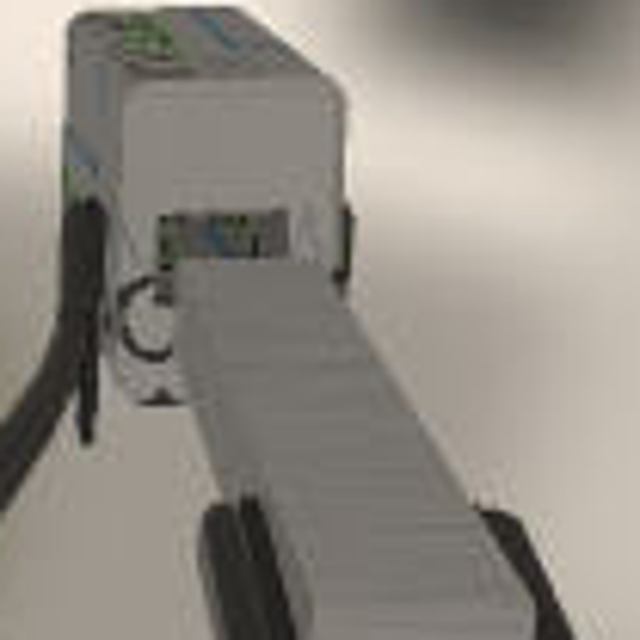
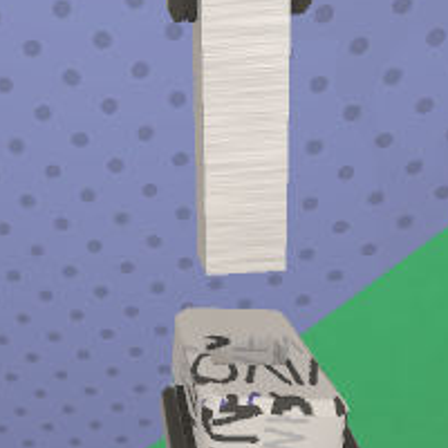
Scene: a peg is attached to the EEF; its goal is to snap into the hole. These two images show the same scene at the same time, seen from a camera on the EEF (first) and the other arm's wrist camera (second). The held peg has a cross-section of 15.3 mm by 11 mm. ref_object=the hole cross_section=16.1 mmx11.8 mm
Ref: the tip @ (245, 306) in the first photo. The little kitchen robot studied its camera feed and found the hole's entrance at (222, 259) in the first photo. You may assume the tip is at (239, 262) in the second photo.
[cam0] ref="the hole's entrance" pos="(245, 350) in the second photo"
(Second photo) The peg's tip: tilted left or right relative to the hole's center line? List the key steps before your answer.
Tip at (239, 262)
50 mm back along its center line: (238, 7)
If it were straight, that would be at (265, 6)
The difference has a component of 26.1 px left
At about 5.68 px/mm, that's 26.1 / 5.68 = 4.6 mm
Its tail end leans asin(4.6 / 50) = 5° that way, so its tip points right
=> right

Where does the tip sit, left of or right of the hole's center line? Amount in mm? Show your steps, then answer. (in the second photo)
Tip at (239, 262), hole at (245, 350)
Gap along the axis ≈ 19.1 mm
Pushed straight in, it lands at (231, 345)
Its miss has a component of 14.4 px left
Scale that way ≈ 4.92 px/mm
Offset = 14.4 / 4.92 = 2.9 mm
=> left, 2.9 mm

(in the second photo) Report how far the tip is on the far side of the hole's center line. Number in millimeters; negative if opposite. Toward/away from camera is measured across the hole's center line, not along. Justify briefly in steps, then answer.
The second photo: tip at (239, 262), hole at (245, 350)
The first photo: tip at (245, 306), hole at (222, 259)
Let g be the gap along the axis, d the offset away from the second photo's camera, and s the offset to the right in the second photo
s ≈ -2.9 mm
In the second photo it looks 17.2 mm out along the axis: 0.88 g + 0.47 d + 0.01 s = 17.2
In the first photo it looks -1.1 mm across the axis (right is positive): 0.79 d + 0.61 s = -1.1
Solving: g = 19.1 mm, d = 0.8 mm
=> 0.8
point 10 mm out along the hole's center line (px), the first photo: (245, 289)
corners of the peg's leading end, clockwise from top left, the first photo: (177, 257), (319, 259), (313, 355), (172, 352)
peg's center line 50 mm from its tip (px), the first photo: (357, 543)
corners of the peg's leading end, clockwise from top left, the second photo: (197, 254), (270, 250), (285, 270), (206, 275)
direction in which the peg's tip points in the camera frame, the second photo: [0.08, 0.96, 0.28]
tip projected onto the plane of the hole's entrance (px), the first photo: (201, 246)

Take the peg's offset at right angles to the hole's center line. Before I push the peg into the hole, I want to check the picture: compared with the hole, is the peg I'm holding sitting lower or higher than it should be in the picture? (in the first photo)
higher
